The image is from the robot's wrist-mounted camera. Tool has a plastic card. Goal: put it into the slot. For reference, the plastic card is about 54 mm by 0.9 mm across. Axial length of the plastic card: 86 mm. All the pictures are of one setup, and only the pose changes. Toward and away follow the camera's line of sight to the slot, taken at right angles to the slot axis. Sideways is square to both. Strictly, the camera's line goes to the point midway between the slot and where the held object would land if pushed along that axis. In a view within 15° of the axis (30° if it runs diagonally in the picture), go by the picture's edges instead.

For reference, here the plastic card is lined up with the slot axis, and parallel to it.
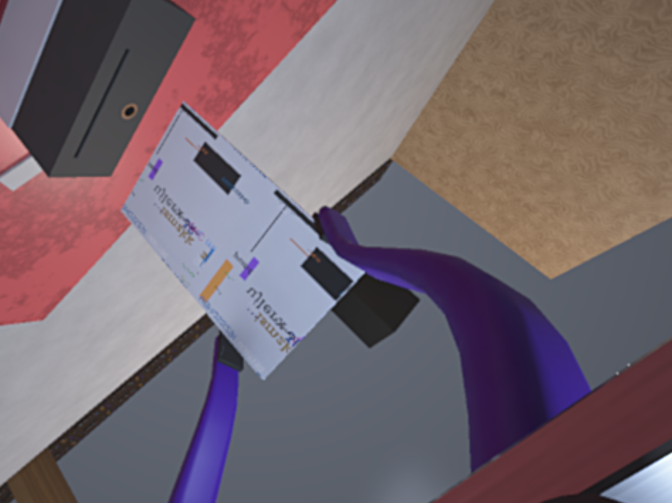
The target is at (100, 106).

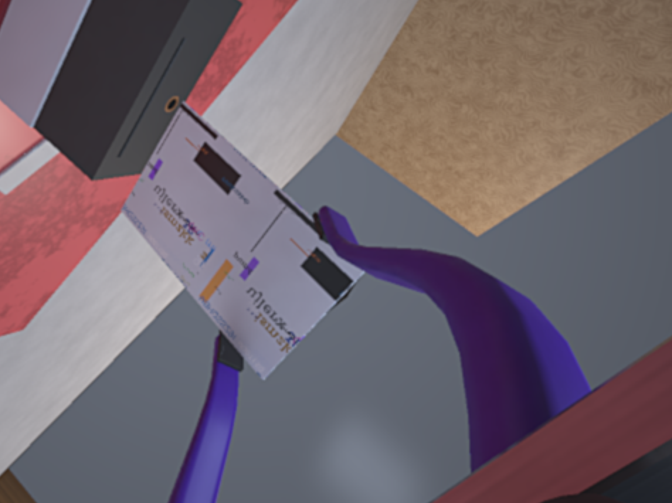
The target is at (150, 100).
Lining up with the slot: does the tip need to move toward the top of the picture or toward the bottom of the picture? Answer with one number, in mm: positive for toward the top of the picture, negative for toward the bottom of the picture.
18
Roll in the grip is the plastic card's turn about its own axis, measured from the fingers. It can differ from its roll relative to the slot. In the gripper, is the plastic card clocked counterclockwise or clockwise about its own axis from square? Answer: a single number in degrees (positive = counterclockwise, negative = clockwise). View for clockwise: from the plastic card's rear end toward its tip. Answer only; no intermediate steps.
0

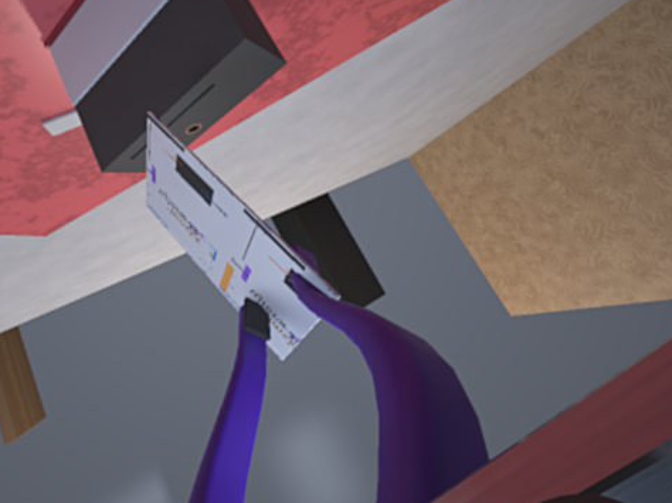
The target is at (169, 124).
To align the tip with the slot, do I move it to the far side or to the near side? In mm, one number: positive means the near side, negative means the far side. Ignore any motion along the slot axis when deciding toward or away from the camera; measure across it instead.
-7
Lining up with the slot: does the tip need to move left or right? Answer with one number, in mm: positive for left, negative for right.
-15
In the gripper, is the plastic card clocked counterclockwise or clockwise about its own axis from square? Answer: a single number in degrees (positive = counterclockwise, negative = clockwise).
31

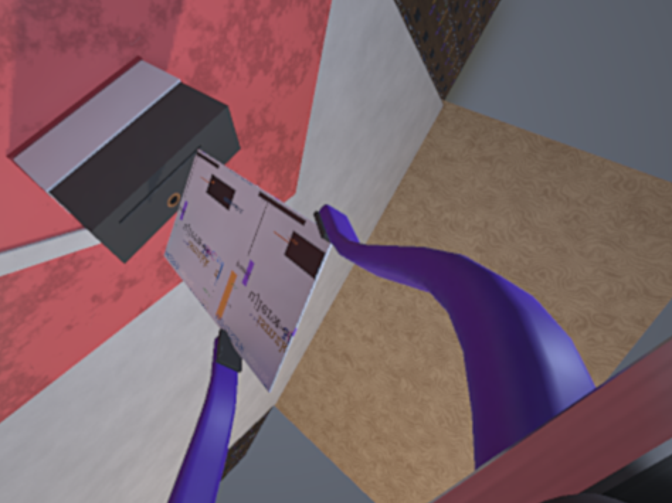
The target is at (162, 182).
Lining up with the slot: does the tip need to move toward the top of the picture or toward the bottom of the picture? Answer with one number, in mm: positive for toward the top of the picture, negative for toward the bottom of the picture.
3
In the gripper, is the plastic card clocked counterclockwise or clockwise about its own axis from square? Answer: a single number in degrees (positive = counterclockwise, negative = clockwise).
6

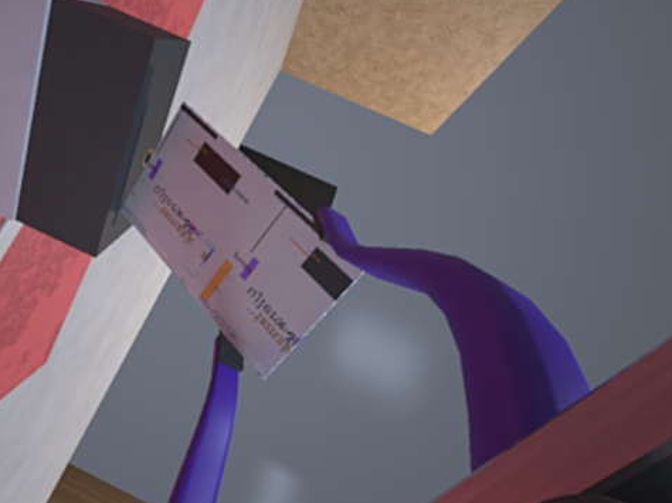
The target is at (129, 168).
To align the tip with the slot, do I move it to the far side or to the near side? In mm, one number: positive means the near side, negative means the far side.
1
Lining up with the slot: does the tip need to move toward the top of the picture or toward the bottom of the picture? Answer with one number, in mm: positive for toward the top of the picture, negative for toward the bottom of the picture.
-7
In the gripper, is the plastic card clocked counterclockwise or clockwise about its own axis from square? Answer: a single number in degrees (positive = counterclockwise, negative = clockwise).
0

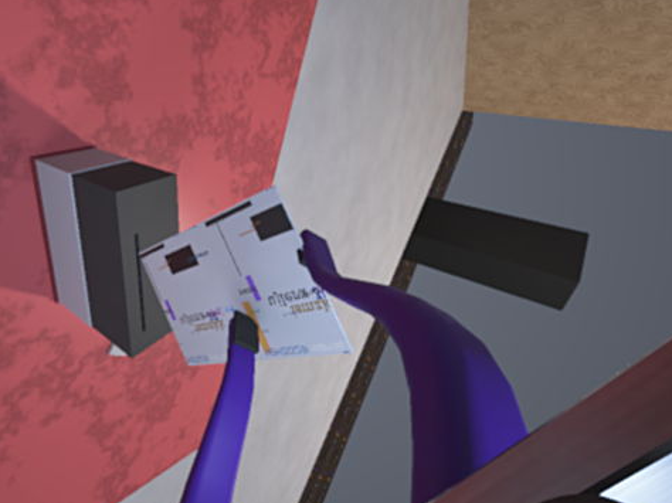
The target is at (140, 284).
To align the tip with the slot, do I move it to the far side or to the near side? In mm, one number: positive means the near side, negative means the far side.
-3
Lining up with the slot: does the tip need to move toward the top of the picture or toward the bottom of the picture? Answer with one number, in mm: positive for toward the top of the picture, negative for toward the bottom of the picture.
3
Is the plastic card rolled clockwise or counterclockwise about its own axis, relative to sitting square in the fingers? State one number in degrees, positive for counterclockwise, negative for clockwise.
30

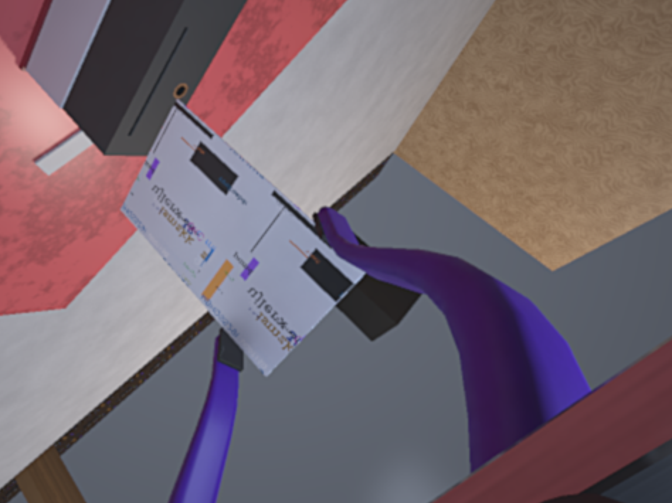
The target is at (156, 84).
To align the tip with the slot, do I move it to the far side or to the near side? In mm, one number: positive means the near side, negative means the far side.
-8
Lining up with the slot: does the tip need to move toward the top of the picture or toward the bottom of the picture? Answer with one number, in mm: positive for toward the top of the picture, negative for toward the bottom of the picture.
24
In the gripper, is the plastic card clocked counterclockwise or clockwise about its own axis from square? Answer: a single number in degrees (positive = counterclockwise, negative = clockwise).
4

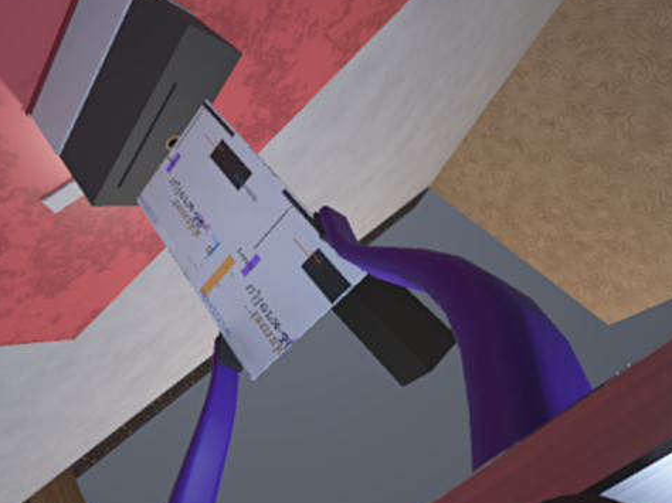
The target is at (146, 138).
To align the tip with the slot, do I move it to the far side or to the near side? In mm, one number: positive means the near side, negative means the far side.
-2
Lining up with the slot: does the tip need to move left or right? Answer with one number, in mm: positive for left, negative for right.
4
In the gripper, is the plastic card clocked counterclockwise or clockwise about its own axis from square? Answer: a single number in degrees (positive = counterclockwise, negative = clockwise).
-2
